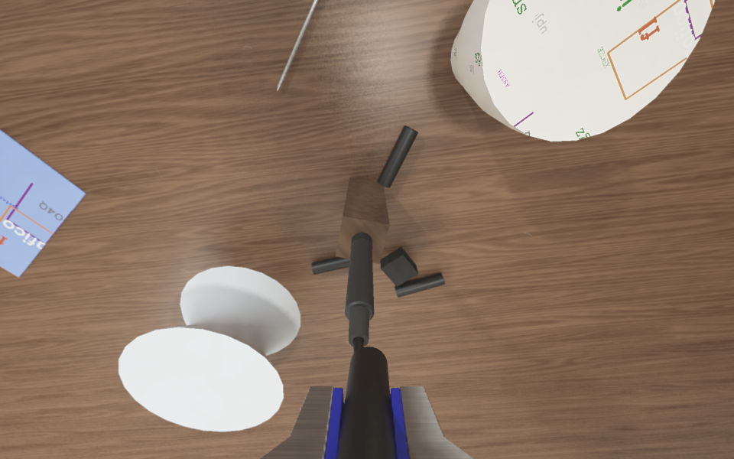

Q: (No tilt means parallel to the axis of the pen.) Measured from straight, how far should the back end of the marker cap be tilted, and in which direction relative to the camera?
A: 22°, away from the camera
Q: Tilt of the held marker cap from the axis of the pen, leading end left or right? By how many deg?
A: right, 2 deg
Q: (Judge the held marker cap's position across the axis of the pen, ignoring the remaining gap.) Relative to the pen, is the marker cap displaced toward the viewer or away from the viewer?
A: Toward the viewer
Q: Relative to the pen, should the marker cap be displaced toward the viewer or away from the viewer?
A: Away from the viewer
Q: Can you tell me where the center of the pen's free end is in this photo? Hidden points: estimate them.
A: (357, 362)
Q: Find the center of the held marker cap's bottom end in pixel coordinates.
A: (368, 363)
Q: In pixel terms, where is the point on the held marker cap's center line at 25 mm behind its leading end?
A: (366, 438)
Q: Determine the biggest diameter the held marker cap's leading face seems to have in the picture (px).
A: 37 px
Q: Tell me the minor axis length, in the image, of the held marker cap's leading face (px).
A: 35 px
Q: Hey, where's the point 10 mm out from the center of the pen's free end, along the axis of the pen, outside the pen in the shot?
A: (356, 394)
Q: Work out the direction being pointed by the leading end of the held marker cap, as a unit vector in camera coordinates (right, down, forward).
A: [0.02, -0.09, 1.00]
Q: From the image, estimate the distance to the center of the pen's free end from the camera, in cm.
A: 9.5 cm
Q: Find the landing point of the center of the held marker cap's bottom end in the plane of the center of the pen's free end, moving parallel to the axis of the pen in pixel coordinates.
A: (368, 348)
